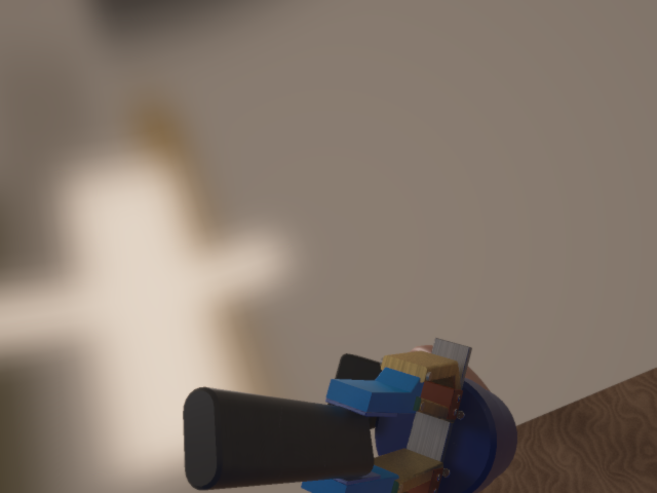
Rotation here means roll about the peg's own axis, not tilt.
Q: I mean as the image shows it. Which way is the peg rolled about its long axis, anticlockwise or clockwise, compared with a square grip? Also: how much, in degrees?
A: 26.6 deg anticlockwise
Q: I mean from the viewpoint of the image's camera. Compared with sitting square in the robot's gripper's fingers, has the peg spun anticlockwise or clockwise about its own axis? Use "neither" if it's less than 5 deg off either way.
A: Anticlockwise
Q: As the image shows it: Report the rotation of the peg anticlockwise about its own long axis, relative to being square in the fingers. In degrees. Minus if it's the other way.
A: 26.6
